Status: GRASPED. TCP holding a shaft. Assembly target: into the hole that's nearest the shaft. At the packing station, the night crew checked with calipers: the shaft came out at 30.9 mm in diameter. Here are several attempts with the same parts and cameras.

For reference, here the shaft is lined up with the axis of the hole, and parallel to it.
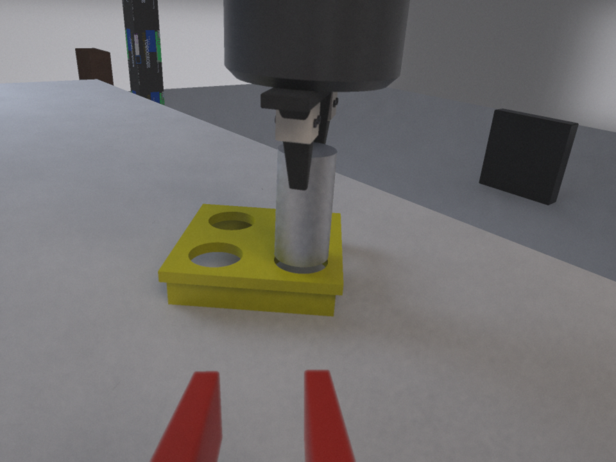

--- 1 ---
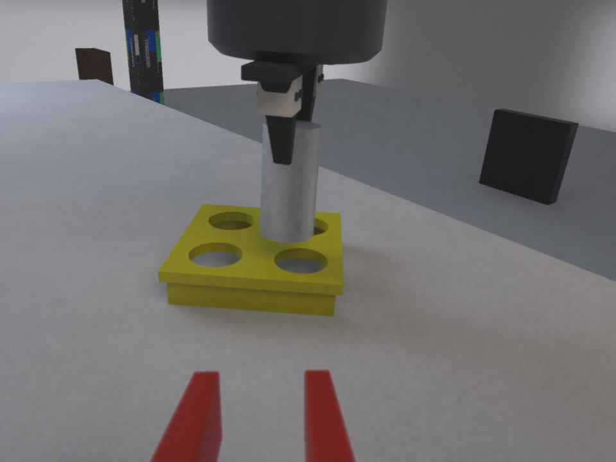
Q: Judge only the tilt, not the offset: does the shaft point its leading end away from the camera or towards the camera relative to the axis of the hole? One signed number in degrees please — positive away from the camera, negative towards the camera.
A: -4
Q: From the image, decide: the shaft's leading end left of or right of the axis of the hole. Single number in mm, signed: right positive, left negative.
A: -9.1
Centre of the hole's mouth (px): [301, 260]
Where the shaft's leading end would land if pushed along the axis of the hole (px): [285, 255]
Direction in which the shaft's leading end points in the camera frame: [-0.06, 0.93, 0.36]
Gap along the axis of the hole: 14.7 mm
